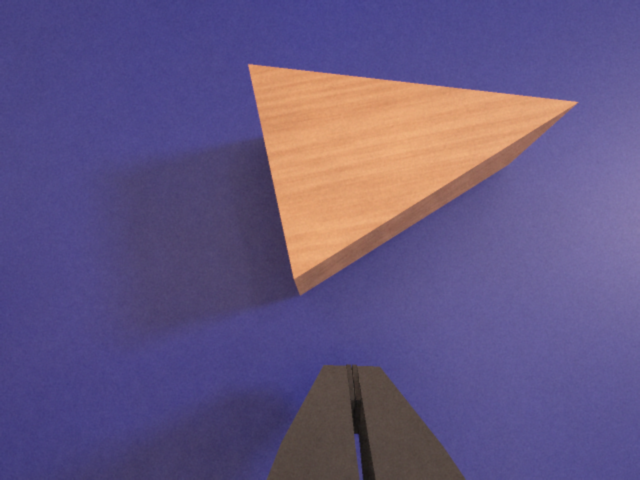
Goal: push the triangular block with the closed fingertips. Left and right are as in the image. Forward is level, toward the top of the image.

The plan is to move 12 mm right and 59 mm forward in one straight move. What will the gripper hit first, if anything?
The triangular block
